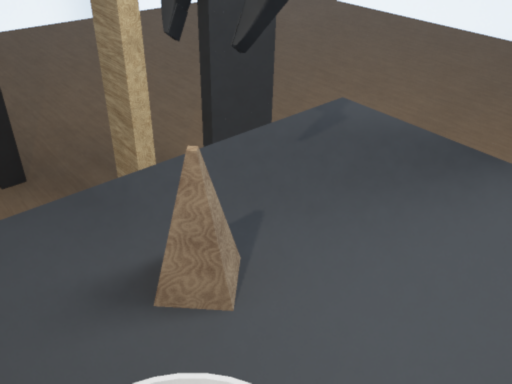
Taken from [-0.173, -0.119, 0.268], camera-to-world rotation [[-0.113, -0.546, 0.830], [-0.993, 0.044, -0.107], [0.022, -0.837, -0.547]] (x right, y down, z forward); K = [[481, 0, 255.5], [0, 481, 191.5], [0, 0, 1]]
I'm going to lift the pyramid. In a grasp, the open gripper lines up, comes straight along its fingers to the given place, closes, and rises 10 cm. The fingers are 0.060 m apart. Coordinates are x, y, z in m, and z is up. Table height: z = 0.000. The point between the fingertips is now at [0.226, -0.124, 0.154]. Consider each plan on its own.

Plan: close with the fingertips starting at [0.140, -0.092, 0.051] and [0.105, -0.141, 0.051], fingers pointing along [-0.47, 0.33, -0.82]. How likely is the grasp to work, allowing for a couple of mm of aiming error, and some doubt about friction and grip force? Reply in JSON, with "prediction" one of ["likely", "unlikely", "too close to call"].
{"prediction": "too close to call"}

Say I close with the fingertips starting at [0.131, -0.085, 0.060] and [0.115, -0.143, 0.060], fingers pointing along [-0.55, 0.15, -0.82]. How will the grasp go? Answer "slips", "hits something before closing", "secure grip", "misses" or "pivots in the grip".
secure grip

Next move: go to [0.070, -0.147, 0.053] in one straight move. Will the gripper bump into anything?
Yes.

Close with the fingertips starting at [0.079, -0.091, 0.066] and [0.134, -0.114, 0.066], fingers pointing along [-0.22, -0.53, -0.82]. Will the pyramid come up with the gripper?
Yes

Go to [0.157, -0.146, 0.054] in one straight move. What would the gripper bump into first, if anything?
Nothing

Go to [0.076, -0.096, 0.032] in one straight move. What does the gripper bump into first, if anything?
The pyramid
